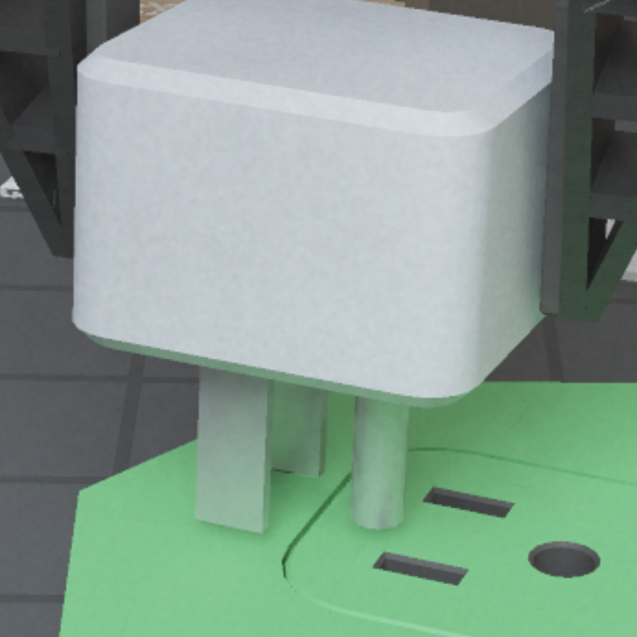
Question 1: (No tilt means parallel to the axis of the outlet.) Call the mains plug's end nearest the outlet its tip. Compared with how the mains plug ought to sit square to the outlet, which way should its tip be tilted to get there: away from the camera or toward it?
Away from the camera
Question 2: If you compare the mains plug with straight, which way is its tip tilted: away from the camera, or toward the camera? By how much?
Toward the camera, 3.7 degrees
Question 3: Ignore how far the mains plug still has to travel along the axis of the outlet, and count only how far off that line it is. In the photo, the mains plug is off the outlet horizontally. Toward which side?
The left side
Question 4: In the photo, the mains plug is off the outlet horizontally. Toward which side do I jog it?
The right side
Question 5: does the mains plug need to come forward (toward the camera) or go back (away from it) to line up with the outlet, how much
forward, 4.1 mm
